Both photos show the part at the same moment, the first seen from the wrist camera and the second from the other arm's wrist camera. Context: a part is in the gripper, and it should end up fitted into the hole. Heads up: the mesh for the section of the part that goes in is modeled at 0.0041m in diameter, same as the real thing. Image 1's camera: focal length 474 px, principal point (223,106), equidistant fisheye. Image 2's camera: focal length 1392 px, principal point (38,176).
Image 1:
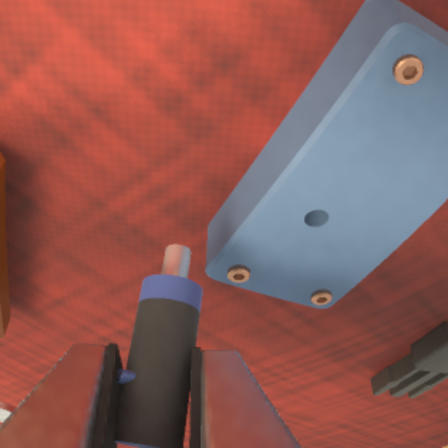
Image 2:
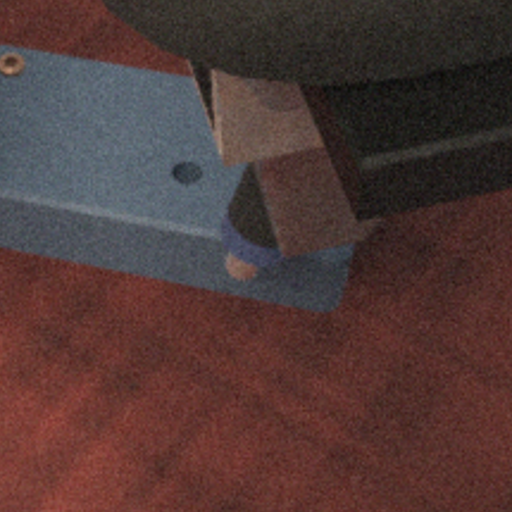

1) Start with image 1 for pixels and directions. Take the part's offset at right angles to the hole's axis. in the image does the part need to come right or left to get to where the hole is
right
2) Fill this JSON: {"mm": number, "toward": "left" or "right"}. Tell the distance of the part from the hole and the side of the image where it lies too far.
{"mm": 23, "toward": "left"}
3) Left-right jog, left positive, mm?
-23 mm
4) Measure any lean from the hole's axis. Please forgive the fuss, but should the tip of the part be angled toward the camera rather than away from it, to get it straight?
No
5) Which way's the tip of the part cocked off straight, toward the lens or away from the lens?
Toward
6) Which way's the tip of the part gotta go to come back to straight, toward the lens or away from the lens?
Away
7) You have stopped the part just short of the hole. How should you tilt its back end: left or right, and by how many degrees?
Right, 5°
